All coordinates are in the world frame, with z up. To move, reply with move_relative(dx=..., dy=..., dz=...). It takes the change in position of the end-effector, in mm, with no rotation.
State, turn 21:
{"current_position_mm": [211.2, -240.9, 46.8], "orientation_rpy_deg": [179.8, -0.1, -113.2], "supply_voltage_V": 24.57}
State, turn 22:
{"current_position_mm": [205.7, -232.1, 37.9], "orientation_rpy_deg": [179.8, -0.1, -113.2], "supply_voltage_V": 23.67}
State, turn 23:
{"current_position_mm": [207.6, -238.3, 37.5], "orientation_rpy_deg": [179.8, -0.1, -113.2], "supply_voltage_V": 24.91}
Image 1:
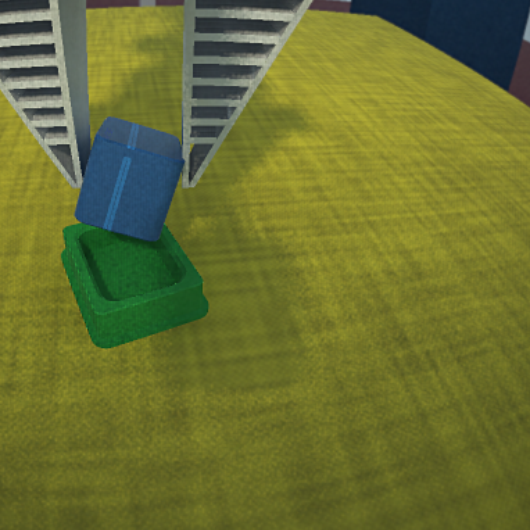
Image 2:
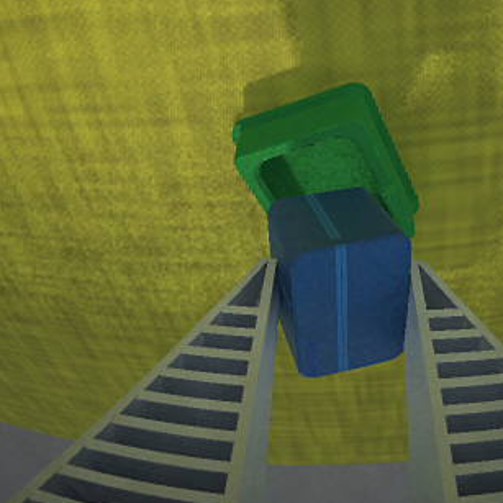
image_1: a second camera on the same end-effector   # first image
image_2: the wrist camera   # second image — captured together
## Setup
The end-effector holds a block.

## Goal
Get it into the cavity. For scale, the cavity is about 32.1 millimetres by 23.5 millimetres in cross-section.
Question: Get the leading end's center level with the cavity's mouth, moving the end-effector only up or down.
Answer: move_relative(dx=0.0, dy=0.0, dz=-15.6)

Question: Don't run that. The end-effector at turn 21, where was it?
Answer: [211.2, -240.9, 46.8]
